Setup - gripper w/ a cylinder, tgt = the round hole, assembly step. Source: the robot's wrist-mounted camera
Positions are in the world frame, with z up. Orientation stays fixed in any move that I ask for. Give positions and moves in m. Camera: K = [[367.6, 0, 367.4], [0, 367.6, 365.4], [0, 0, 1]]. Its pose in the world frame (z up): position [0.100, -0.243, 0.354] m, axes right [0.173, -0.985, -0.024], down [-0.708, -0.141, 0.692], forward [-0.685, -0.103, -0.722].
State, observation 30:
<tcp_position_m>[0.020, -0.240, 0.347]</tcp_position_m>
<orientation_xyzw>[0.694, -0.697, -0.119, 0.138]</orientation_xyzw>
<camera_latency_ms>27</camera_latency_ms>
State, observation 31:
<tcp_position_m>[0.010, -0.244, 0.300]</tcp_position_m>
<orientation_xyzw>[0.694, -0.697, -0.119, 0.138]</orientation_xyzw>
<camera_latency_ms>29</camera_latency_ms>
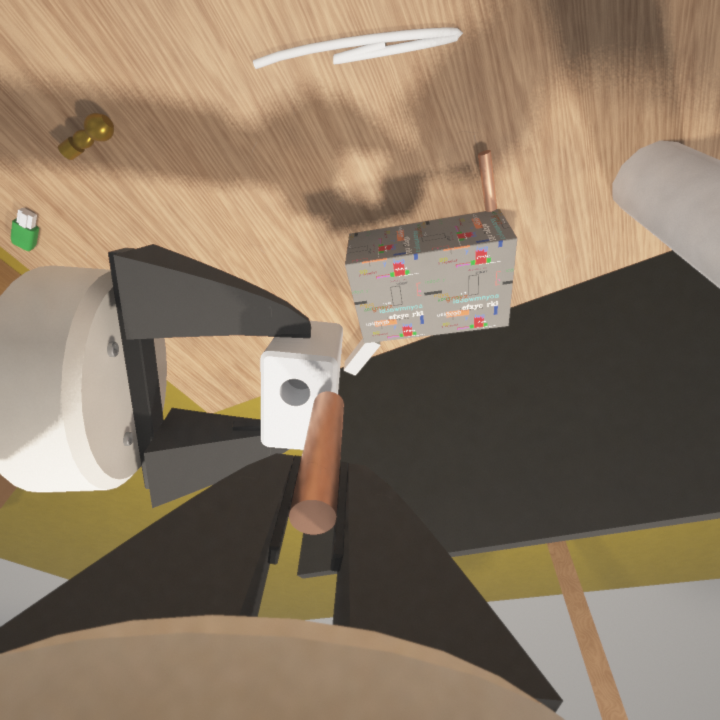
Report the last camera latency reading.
29 ms

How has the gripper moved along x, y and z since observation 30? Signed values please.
[-0.010, -0.004, -0.047]

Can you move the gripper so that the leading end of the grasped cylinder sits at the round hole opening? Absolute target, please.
[0.009, -0.232, 0.296]
